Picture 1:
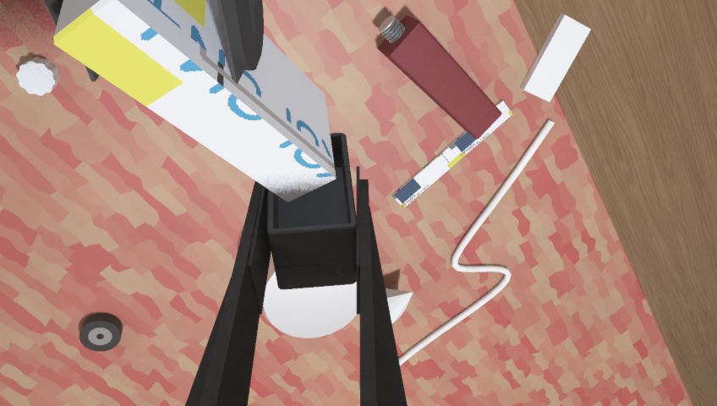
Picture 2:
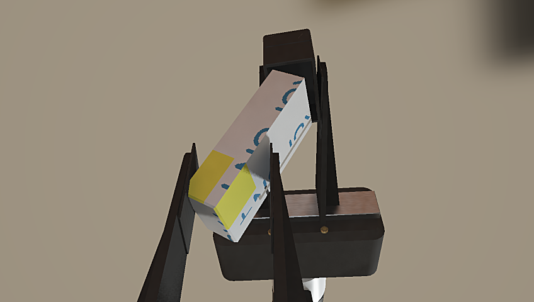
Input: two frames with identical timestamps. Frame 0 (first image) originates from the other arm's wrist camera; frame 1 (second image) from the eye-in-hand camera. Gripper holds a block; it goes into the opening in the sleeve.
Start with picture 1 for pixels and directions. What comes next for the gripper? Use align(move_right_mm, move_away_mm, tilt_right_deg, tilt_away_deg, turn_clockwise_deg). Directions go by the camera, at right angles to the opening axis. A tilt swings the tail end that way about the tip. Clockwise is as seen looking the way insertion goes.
align(-0.4, -4.8, 33, 9, 0)

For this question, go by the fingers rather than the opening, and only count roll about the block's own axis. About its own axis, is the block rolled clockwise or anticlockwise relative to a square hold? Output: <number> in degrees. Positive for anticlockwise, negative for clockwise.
13
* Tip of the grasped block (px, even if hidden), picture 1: (308, 147)
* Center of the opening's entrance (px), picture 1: (309, 178)
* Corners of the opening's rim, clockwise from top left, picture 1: (273, 139), (341, 135), (351, 223), (273, 228)
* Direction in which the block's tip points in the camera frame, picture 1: [0.52, 0.42, 0.75]
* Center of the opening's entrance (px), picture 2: (293, 95)
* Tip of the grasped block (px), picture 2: (294, 96)
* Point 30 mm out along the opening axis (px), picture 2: (297, 137)
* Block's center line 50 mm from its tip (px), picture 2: (237, 180)
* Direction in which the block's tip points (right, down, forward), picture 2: [0.50, -0.75, 0.43]
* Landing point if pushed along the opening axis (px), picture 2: (293, 87)
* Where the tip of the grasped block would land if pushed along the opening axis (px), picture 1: (310, 166)
